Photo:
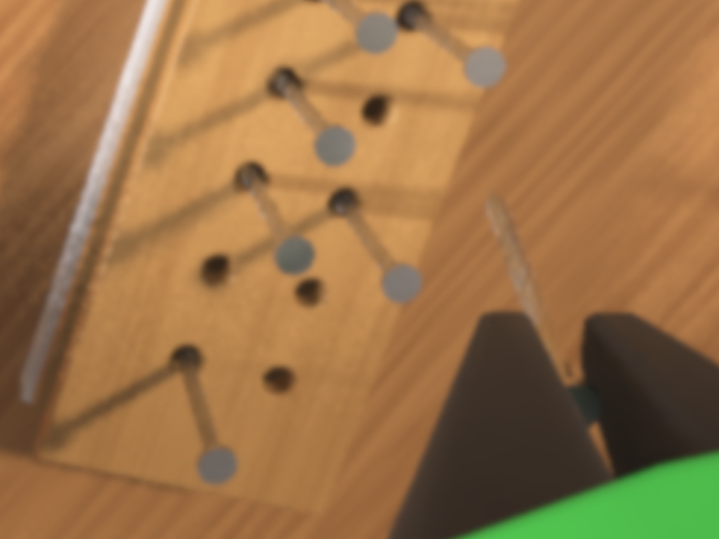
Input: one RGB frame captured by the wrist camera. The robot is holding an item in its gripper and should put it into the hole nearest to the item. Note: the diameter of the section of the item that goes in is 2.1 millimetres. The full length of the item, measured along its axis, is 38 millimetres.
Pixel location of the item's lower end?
[491, 191]

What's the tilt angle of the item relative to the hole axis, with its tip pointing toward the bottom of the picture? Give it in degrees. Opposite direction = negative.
-6

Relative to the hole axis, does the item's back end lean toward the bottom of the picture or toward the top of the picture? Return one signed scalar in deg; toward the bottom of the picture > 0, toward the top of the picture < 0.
6

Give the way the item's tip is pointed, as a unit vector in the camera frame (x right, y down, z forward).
[0.00, -0.33, 0.94]

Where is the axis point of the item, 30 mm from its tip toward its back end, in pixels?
[550, 349]

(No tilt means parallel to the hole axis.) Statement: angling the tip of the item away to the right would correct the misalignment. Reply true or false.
false

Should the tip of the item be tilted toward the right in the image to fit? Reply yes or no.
no

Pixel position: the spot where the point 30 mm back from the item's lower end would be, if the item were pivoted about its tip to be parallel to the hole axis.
[621, 314]

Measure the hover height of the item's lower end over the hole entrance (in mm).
32 mm

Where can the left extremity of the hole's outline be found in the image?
[362, 113]

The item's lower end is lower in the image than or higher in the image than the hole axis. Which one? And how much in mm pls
higher, 1 mm

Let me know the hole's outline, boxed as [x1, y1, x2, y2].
[362, 96, 394, 127]

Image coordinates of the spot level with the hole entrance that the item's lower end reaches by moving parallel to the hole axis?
[400, 106]

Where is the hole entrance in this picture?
[378, 112]

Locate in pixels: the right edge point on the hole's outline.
[394, 111]
